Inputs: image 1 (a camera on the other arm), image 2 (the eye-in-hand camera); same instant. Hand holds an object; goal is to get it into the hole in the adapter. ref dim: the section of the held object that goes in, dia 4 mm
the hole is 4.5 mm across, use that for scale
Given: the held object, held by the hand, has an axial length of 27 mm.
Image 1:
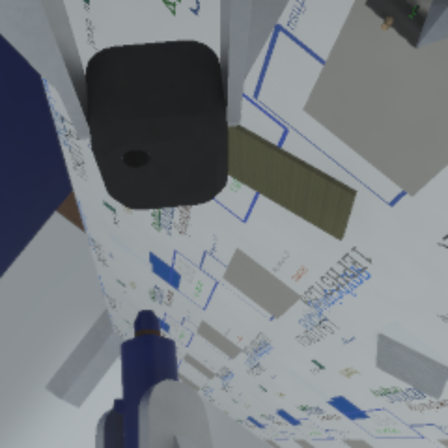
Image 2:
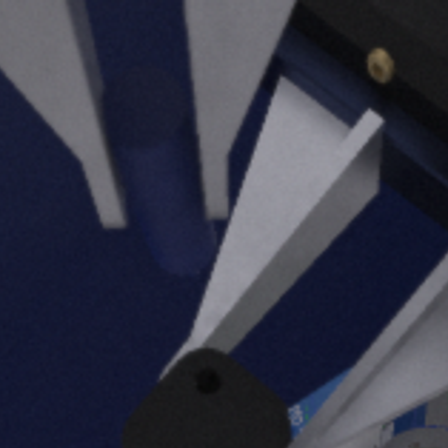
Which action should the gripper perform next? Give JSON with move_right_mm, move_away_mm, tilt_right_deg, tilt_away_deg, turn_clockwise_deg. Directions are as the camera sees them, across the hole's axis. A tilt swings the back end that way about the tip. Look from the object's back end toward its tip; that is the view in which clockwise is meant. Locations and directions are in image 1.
{"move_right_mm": 0.6, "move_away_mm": 3.5, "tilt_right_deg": 1, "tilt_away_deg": 1, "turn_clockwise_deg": 0}
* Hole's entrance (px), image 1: (136, 159)
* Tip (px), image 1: (146, 312)
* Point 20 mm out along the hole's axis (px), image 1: (146, 271)
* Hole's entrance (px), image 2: (207, 381)
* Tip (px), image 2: (191, 267)
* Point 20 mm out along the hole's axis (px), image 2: (185, 320)
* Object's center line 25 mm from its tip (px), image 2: (145, 121)
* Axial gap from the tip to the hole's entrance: 28 mm
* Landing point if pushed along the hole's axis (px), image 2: (220, 363)
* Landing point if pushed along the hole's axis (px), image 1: (131, 145)
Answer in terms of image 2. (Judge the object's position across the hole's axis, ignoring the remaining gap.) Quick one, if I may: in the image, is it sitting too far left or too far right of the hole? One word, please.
right
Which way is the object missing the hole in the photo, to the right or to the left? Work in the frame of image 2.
It's missing it to the right.
